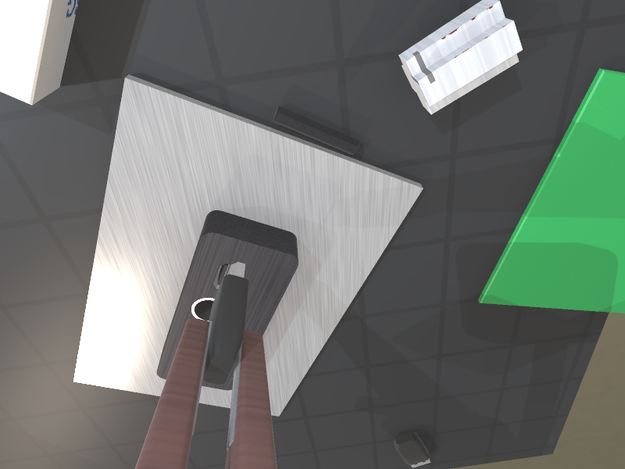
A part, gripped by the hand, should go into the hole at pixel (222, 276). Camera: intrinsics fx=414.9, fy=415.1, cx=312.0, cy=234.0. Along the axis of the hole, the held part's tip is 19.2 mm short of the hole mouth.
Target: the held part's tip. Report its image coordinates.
(233, 276)
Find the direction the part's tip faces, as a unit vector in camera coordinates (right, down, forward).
[-0.06, -0.57, 0.82]
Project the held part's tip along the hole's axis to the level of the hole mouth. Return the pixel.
(237, 244)
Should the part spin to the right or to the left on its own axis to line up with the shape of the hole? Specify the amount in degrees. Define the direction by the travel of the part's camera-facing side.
0°
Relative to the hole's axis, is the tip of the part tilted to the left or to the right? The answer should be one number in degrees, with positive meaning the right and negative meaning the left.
1
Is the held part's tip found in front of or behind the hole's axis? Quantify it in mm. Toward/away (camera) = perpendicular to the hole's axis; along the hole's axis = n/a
in front, 17.4 mm
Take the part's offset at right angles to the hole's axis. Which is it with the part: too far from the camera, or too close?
Too close to the camera, 17.4 mm.
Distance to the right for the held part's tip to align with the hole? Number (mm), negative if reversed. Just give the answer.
-4.0
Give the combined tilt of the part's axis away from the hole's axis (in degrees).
1°
